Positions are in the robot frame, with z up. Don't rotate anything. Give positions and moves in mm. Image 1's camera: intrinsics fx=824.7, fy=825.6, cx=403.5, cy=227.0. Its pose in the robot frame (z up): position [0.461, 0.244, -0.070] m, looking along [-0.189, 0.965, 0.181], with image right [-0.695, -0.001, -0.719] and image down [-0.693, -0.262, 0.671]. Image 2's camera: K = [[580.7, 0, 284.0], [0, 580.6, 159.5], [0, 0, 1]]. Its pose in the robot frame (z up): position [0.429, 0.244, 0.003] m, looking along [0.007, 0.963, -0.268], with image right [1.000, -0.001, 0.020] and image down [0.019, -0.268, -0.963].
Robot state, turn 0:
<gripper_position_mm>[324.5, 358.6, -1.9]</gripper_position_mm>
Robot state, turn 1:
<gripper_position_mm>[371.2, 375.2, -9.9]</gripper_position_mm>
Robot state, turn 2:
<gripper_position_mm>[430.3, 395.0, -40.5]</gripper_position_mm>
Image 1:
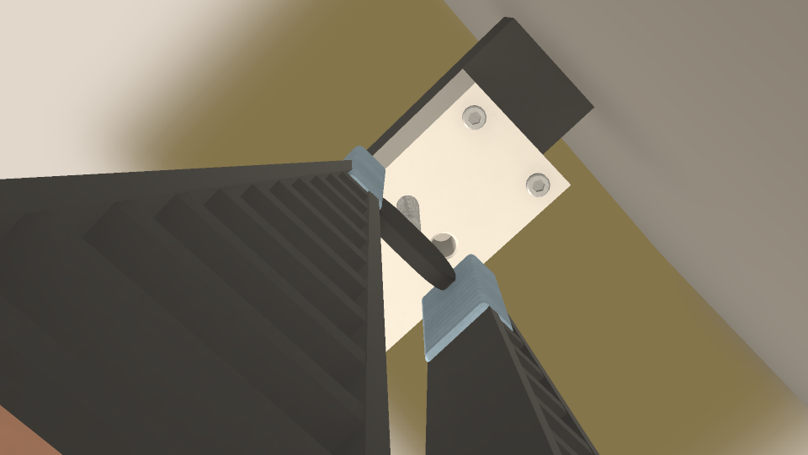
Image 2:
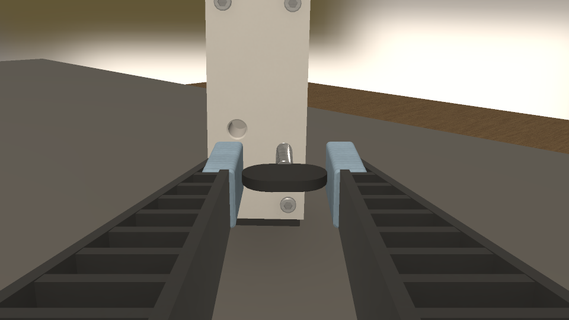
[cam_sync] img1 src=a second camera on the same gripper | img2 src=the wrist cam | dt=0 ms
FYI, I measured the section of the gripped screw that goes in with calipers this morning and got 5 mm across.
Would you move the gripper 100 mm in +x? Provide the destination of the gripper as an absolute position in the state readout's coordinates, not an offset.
[530.3, 395.0, -40.5]
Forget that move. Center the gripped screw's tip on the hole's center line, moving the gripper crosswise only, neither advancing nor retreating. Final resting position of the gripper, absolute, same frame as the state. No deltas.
[414.7, 395.0, -37.5]
